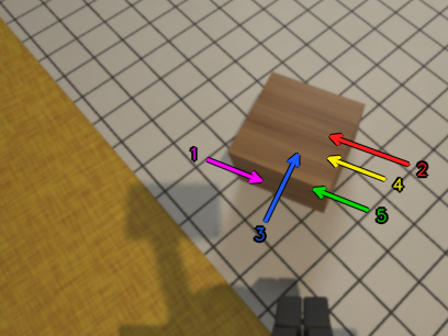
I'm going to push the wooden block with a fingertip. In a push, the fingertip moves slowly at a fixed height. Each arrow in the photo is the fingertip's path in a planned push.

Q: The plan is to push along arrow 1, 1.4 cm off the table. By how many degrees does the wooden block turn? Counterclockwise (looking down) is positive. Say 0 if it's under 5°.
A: 28
